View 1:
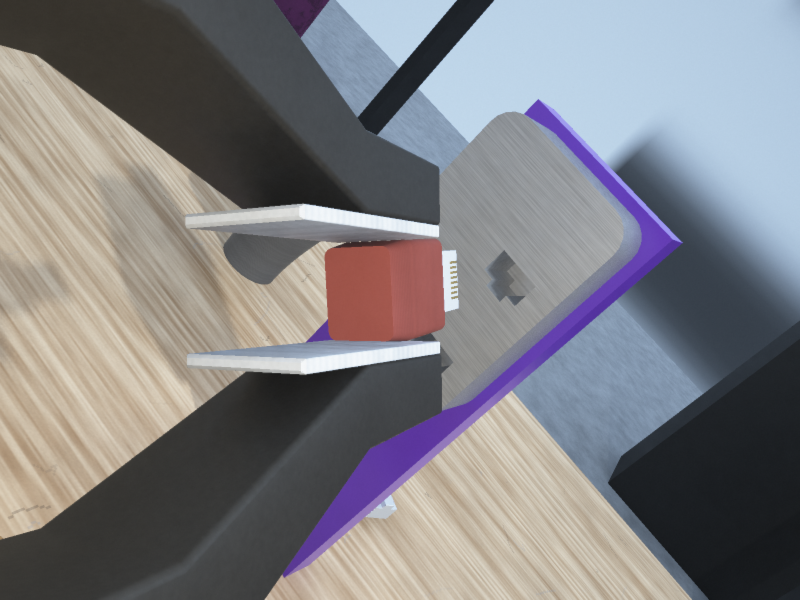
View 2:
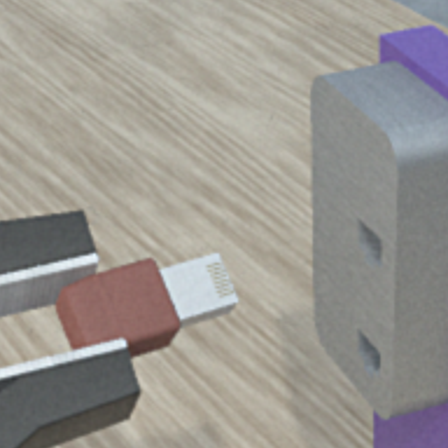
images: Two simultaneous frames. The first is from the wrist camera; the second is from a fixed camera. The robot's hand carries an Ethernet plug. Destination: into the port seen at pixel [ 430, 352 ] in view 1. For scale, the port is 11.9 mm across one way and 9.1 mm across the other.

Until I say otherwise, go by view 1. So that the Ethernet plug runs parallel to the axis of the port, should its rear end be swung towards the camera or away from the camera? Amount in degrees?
away, 3.8 degrees
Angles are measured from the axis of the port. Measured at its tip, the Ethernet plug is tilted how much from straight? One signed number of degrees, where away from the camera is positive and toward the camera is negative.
+3.8°
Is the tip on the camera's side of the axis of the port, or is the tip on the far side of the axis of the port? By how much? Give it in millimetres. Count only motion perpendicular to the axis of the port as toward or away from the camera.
camera's side, 22 mm
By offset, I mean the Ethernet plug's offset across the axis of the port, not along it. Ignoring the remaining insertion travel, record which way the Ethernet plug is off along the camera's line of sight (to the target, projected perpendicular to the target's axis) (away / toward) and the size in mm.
Toward, 22 mm
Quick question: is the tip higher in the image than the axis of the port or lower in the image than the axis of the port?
higher
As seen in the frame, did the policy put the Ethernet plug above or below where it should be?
Above
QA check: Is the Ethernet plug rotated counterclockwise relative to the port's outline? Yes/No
No
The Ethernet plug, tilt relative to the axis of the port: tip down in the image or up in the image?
up
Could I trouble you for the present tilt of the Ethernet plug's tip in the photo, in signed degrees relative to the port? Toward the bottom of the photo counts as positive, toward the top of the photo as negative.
-5.2°
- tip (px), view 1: (442, 279)
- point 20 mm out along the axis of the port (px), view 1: (390, 358)
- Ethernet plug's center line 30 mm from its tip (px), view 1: (374, 291)
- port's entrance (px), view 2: (368, 352)
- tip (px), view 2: (225, 282)
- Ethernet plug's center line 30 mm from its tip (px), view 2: (96, 321)
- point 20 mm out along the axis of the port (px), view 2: (288, 373)
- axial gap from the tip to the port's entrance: 34 mm
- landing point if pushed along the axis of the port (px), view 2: (370, 249)
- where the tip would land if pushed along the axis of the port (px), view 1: (505, 282)
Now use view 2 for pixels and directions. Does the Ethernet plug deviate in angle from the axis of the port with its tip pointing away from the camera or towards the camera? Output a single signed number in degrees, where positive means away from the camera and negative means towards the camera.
5.3
